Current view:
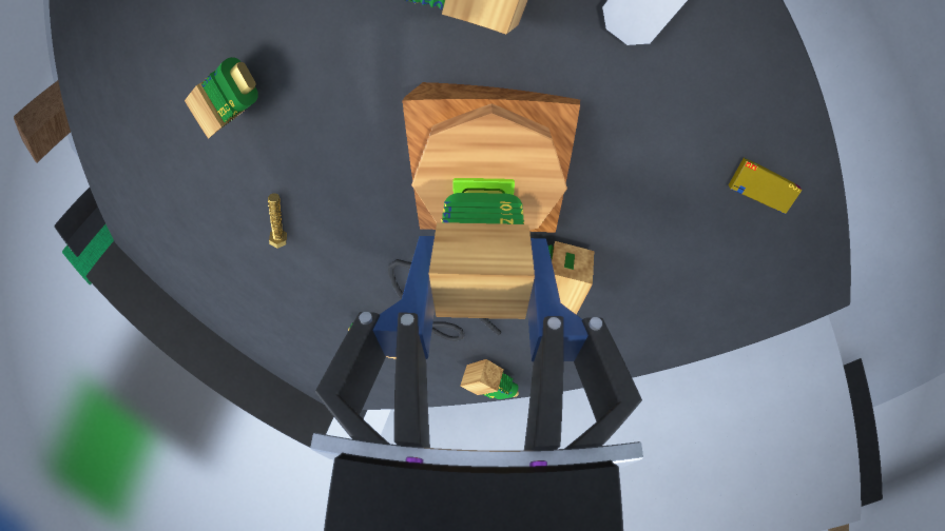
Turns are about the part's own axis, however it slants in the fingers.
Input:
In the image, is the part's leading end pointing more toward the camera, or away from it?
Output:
away

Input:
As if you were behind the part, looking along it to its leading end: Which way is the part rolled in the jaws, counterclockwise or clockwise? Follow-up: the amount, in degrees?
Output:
0.0°
